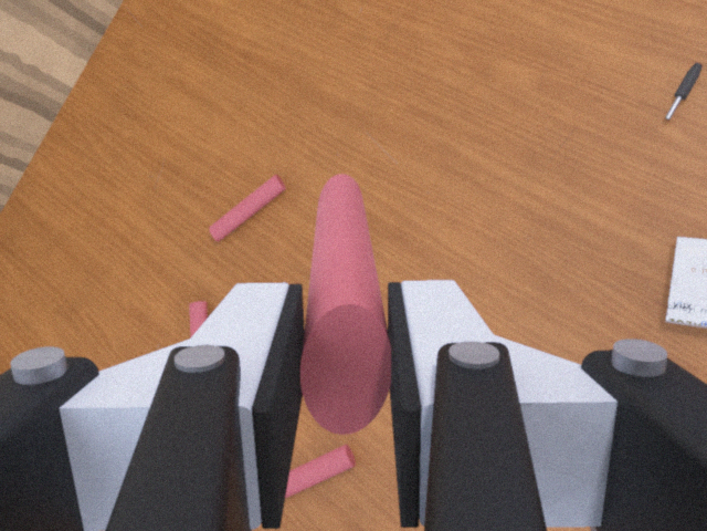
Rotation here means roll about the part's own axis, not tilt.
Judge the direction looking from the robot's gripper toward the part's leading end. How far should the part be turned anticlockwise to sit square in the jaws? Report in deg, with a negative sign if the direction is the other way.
5.1
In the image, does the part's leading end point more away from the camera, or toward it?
Away
